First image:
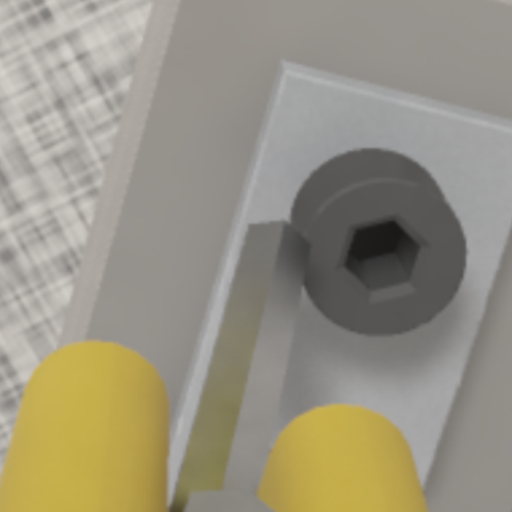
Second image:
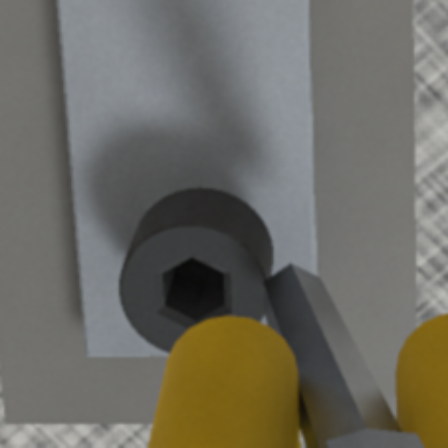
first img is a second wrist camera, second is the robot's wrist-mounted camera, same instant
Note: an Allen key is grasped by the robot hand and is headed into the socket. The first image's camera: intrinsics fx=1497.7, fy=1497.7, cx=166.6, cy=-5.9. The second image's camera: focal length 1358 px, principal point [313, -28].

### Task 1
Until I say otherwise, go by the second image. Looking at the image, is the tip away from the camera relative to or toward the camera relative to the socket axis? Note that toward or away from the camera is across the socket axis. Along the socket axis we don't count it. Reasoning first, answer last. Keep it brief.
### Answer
The second image: tip at [292, 295], socket at [193, 292]
The first image: tip at [275, 246], socket at [383, 259]
Let g be the gap along the axis, d the offset away from the second image's camera, and s the offset to the right in the second image
s ≈ 12.8 mm
In the second image it looks -2.7 mm out along the axis: 0.49 g + 0.87 d - 0.06 s = -2.7
In the first image it looks -5.9 mm out along the axis: 0.41 g - 0.58 d - 0.7 s = -5.9
Solving: g = 2.4 mm, d = -3.6 mm
Answer: Toward

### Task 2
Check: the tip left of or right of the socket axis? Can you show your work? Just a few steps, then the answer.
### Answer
Tip at [292, 295], socket at [193, 292]
Gap along the axis ≈ 2.5 mm
Pushed straight in, it lands at [293, 286]
Its miss has a component of 97.2 px right
Scale that way ≈ 7.6 px/mm
Offset = 97.2 / 7.6 = 12.8 mm
Answer: Right

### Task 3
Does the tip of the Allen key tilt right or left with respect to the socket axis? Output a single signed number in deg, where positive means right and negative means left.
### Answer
-6

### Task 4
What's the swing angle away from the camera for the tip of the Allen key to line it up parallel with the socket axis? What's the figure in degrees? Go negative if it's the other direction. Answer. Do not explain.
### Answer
-16

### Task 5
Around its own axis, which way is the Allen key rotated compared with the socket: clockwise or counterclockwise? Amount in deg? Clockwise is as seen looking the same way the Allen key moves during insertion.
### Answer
0°
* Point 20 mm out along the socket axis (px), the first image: [415, 333]
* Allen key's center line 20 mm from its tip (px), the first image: [249, 354]
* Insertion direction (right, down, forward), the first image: [-0.02, -0.22, 0.98]
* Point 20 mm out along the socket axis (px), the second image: [172, 375]
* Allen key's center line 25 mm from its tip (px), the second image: [314, 348]
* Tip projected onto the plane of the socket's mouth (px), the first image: [273, 238]
